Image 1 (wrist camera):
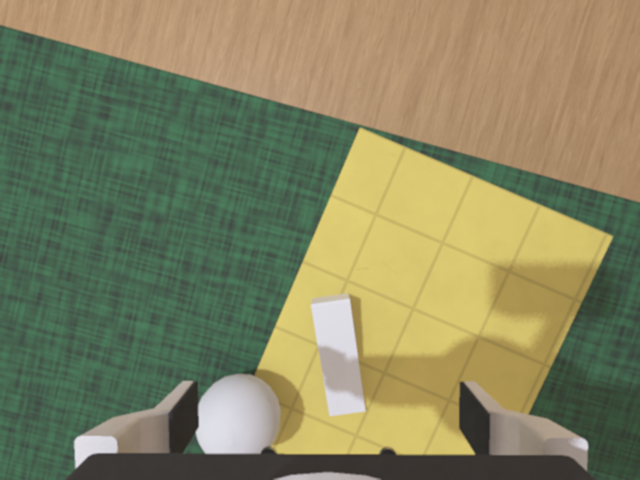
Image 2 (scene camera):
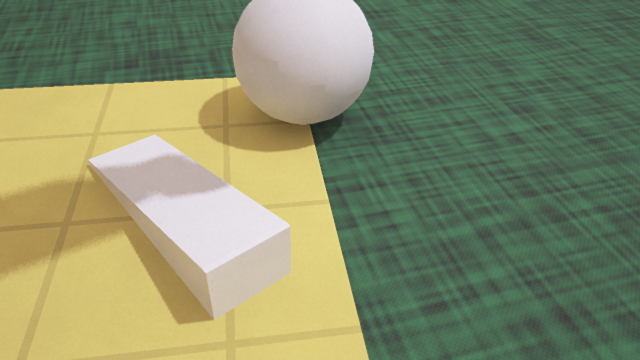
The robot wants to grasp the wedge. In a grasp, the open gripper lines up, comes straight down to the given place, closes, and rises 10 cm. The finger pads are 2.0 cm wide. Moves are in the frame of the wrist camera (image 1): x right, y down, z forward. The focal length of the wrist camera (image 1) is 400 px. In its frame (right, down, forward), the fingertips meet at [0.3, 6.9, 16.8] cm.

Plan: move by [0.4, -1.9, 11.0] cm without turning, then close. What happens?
The fingers miss it, and close on air.

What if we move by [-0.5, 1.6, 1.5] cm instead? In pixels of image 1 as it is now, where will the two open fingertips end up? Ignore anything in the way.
[198, 426] and [437, 427]

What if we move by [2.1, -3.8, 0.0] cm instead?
[248, 313] and [508, 312]
